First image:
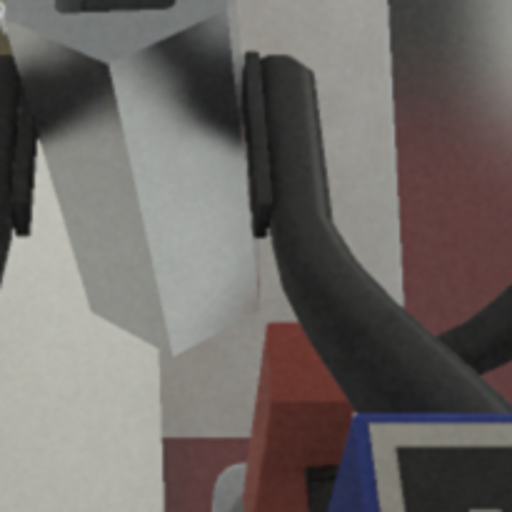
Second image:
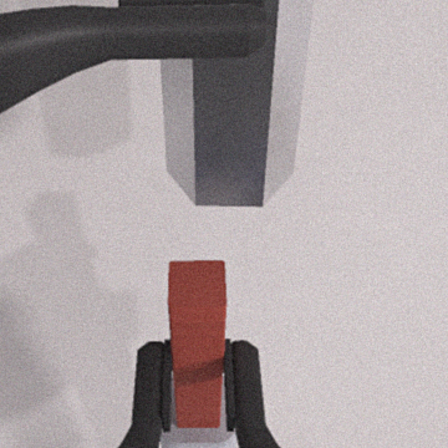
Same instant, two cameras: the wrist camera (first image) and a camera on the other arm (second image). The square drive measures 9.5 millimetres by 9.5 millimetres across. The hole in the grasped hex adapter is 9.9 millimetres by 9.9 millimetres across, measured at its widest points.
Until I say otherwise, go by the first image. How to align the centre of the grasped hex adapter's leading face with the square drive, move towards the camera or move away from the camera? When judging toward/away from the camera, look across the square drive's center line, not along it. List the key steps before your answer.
The first image: leading end at [176, 269], square drive at [311, 361]
The second image: leading end at [229, 173], square drive at [197, 282]
Let g be the gap along the axis, d the offset away from the first image's camera, and s the offset to the right in the first image
s ≈ -15.7 mm
In the first image it looks 5.9 mm out along the axis: 0.48 g + 0.87 d + 0.1 s = 5.9
In the second image it looks 18.0 mm out along the axis: 0.6 g - 0.13 d - 0.79 s = 18.0
Solving: g = 10.0 mm, d = 3.1 mm
Answer: Towards
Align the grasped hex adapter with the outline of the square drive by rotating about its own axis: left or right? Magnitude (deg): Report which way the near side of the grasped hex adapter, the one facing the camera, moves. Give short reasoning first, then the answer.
Across its leading end, its midline runs from [95, 270] to [260, 267]
Matched to the square drive, that would run from [95, 274] to [259, 263]
So it's rolled about 3° left
Answer: Right, 3 degrees
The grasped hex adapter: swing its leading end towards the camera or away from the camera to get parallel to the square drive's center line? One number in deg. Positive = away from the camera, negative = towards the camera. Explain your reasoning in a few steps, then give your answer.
Leading end at [176, 269]
30 mm back along its center line: [143, 98]
If it were straight, that would be at [183, 95]
The difference has a component of 6.9 px towards the camera
At about 8.48 px/mm, that's 6.9 / 8.48 = 0.8 mm
Its back end leans asin(0.8 / 30) = 2° that way, so its leading end points away from the camera
Answer: -2
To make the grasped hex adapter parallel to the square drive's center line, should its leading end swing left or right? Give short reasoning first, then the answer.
Leading end at [176, 269]
30 mm back along its center line: [143, 98]
If it were straight, that would be at [183, 95]
The difference has a component of 39.0 px left
At about 10.8 px/mm, that's 39.0 / 10.8 = 3.6 mm
Its back end leans asin(3.6 / 30) = 7° that way, so its leading end points right
Answer: Left
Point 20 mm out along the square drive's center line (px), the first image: [330, 264]
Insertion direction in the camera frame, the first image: [0.00, 0.72, 0.70]
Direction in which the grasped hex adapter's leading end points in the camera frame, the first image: [0.12, 0.71, 0.70]
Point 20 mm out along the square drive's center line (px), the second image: [196, 195]
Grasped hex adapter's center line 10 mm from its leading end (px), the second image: [231, 119]
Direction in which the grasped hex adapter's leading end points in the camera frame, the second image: [0.03, 0.69, 0.72]
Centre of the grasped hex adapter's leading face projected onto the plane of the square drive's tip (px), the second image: [227, 215]
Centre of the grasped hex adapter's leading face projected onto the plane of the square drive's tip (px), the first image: [175, 315]
